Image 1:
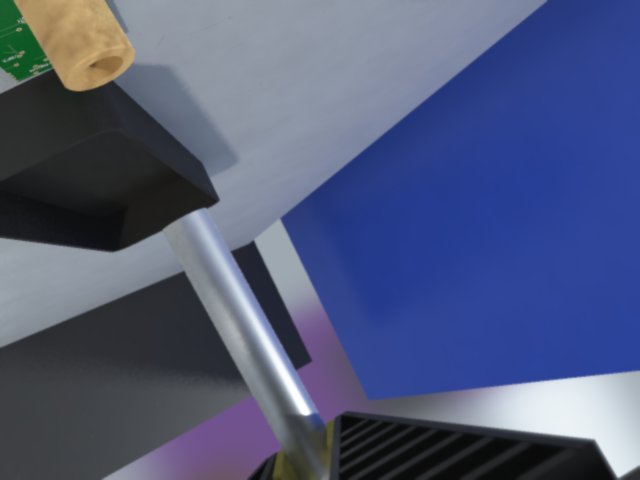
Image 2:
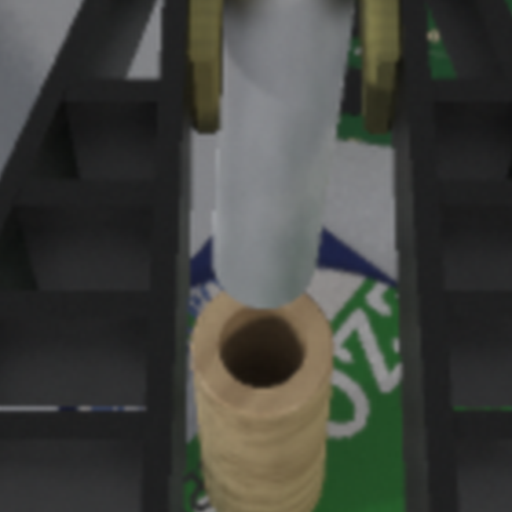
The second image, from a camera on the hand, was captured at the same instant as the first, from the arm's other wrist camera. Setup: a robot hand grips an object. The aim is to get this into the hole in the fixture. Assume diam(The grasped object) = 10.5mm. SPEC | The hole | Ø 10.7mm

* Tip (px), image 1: (184,219)
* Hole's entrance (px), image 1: (101,70)
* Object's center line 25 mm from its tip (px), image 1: (240,320)
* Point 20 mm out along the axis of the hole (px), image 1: (146,146)
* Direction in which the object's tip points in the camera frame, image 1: [-0.48, -0.88, 0.00]
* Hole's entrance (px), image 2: (262,345)
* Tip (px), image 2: (264,259)
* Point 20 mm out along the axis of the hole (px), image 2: (262,284)
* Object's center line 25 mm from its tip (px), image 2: (274,155)
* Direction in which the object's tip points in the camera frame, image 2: [-0.04, 0.56, 0.83]
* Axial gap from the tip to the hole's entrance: 39 mm
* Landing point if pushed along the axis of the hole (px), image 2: (265,382)
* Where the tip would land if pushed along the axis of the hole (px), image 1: (92,65)
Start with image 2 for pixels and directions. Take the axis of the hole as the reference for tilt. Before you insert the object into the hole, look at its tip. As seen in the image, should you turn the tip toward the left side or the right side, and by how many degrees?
The right side, 2.0 degrees
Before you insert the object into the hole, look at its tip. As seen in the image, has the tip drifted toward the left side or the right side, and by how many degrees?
The left side, 2.0 degrees
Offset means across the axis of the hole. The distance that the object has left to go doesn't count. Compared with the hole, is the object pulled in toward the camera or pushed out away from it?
Pulled in
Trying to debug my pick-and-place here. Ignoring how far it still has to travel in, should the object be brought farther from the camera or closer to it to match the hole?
Farther
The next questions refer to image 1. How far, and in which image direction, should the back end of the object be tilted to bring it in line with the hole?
2.0° to the right
